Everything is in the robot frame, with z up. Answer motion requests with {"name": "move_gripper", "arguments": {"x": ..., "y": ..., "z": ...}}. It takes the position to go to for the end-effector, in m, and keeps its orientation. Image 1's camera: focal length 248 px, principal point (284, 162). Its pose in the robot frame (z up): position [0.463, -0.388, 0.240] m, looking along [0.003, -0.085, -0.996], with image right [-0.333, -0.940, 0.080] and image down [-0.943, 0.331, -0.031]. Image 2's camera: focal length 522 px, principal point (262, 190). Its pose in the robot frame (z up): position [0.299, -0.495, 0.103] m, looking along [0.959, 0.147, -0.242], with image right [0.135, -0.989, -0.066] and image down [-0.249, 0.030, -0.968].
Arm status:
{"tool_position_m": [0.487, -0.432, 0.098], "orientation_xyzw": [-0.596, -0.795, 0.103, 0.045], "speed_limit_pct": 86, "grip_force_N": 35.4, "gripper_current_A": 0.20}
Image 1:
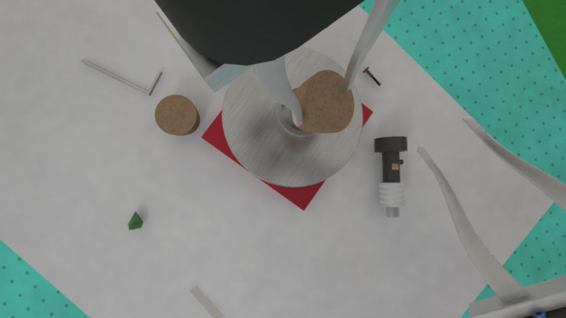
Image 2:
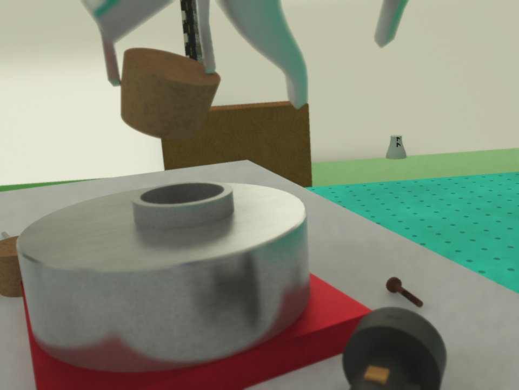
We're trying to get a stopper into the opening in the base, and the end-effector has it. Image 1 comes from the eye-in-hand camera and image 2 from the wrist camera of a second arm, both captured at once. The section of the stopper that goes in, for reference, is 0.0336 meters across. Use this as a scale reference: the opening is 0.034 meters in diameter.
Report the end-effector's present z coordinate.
0.098 m

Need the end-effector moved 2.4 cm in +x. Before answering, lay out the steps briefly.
Now at [0.487, -0.432, 0.098]
Move by [0.024, 0.000, 0.000]
x: 0.487 + 0.024 = 0.511
y: -0.432 + 0.000 = -0.432
z: 0.098 + 0.000 = 0.098
Answer: {"name": "move_gripper", "arguments": {"x": 0.511, "y": -0.432, "z": 0.098}}

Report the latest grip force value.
35.4 N
